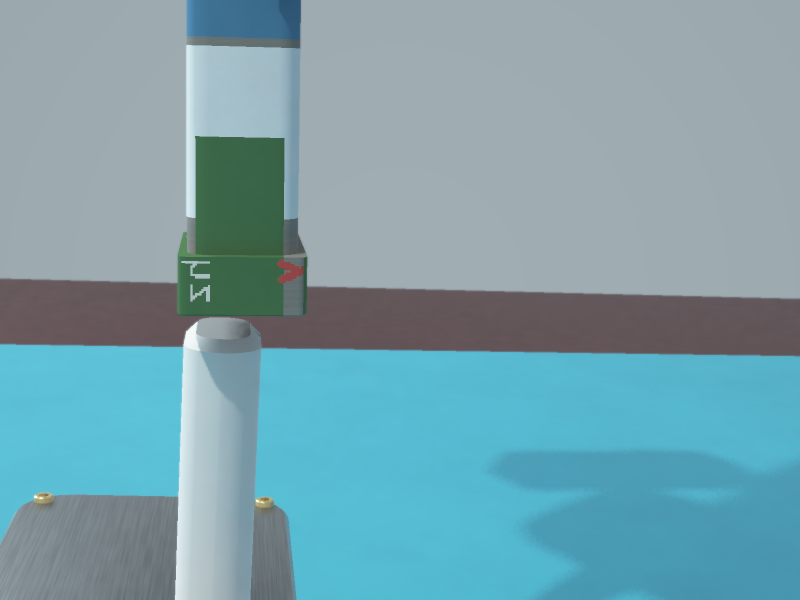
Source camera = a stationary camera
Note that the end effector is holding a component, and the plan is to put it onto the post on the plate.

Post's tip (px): (223, 327)
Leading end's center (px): (241, 299)
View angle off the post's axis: 79 deg
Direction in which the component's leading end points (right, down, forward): [-0.03, 0.98, 0.17]
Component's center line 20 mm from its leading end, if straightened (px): (246, 185)
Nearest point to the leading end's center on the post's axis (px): (224, 296)
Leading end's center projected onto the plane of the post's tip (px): (240, 330)

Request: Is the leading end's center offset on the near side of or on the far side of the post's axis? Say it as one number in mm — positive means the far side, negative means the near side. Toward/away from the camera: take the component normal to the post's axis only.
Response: -2.2

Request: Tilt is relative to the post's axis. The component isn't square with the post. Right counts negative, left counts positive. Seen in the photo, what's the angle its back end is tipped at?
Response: 2°

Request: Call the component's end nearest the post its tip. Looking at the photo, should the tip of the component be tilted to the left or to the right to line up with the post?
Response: To the left.
